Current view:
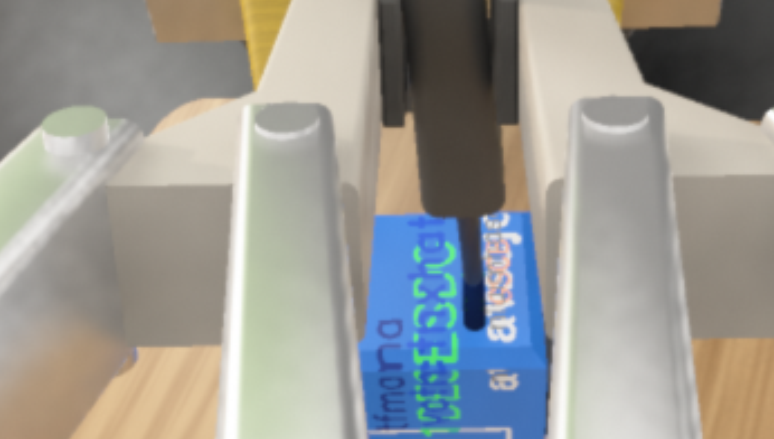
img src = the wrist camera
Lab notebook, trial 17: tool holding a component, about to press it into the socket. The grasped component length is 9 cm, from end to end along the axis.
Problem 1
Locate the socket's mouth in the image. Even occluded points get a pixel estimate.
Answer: (473, 296)
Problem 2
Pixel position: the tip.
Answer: (472, 254)
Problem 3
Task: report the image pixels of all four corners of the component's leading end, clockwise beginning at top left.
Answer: (462, 225), (480, 224), (483, 284), (464, 285)
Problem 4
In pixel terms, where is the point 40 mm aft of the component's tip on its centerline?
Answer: (446, 14)
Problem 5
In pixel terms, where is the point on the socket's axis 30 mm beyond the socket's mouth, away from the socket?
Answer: (468, 131)
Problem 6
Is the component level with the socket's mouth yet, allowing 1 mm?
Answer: no
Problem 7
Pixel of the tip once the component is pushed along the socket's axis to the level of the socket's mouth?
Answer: (473, 278)
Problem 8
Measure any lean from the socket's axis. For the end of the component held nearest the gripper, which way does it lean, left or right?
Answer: left
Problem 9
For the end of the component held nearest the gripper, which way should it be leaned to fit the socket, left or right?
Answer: right
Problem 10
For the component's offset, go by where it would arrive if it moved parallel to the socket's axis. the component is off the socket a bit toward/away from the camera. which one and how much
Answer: away, 2.5 mm
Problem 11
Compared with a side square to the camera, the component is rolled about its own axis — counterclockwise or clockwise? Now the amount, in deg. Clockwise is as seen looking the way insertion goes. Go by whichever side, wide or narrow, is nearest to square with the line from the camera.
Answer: clockwise, 3.4 degrees
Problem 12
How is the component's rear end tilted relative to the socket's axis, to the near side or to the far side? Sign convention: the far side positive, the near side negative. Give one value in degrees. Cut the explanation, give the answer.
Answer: -0.1
